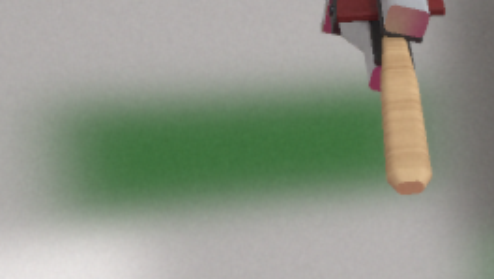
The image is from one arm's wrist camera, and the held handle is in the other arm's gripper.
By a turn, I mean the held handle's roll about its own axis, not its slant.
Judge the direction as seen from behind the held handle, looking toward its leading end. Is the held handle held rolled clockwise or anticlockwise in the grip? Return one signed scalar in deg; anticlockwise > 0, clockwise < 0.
-18

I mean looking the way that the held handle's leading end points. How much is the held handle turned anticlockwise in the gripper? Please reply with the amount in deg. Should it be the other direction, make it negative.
-18
